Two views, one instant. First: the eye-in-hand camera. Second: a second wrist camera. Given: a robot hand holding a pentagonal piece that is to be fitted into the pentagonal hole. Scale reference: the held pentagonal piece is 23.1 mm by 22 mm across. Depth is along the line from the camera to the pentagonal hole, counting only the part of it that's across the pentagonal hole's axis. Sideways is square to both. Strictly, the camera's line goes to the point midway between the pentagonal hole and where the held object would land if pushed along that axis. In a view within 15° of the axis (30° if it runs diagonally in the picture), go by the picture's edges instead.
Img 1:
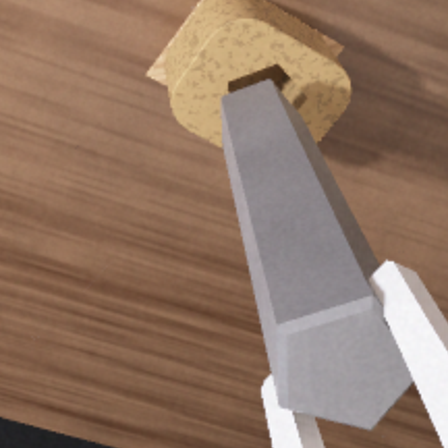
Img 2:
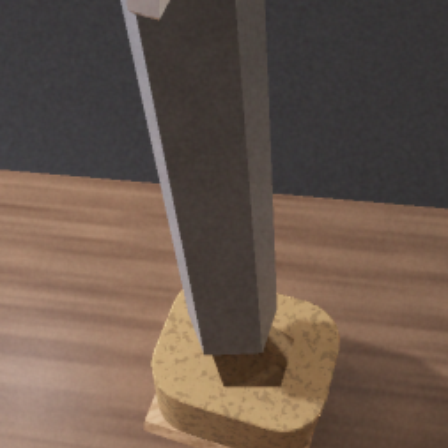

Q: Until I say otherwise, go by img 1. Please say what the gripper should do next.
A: Swing the pentagonal piece's tail end 10° away from the camera, pivoting on its tip. Shift the pentagonal piece 3.6 mm right and 4.0 mm away from the camera. Then slide it straight in.
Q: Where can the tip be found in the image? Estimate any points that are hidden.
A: (256, 117)
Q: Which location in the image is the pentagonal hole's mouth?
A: (264, 101)
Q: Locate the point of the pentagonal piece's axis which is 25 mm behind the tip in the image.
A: (269, 154)
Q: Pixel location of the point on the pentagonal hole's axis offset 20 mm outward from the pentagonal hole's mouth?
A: (279, 137)
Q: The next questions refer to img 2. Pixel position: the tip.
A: (232, 325)
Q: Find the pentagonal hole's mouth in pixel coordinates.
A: (250, 351)
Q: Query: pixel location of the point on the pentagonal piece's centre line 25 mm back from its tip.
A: (224, 260)
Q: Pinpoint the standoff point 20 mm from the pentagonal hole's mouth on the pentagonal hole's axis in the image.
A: (255, 316)
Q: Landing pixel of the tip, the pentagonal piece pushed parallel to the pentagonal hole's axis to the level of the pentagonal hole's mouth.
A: (231, 348)
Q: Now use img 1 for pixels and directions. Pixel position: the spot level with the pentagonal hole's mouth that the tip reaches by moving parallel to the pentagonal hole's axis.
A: (248, 94)
